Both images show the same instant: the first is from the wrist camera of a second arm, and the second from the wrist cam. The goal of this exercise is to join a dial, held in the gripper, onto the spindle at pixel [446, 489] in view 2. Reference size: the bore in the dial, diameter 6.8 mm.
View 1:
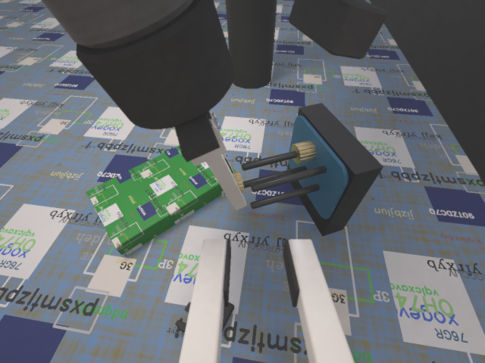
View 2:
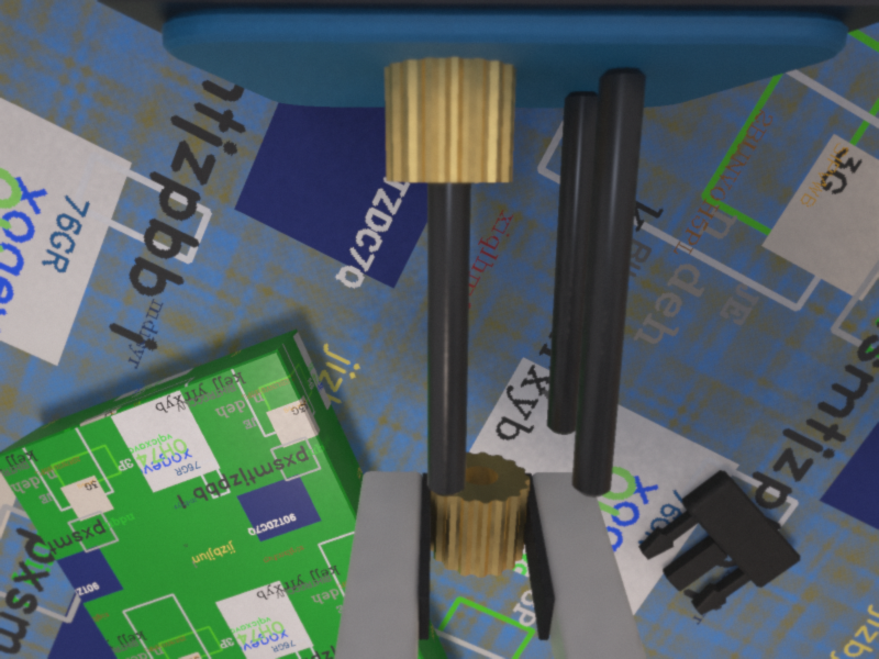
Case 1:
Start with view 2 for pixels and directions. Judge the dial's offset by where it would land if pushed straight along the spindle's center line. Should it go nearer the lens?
Yes
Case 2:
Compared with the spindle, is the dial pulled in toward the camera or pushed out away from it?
Pushed out
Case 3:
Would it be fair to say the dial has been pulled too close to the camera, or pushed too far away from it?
pushed
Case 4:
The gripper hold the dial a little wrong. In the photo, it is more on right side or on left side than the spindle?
Right side
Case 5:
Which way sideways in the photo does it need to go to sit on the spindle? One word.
left
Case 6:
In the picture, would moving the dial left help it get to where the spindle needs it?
Yes
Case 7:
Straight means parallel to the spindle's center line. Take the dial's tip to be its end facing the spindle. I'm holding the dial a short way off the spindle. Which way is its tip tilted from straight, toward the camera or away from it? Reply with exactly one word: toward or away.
toward
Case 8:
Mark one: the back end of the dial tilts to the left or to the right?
left
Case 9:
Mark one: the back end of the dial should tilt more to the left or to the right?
right
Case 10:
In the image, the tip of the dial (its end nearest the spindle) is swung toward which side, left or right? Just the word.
right
